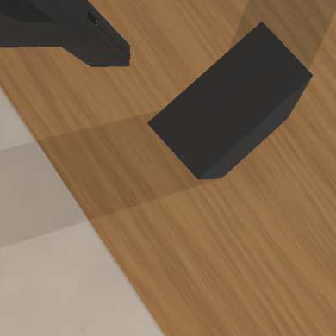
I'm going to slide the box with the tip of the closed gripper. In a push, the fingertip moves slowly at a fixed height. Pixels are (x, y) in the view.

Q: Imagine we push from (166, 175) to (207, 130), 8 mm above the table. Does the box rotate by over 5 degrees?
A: Yes.
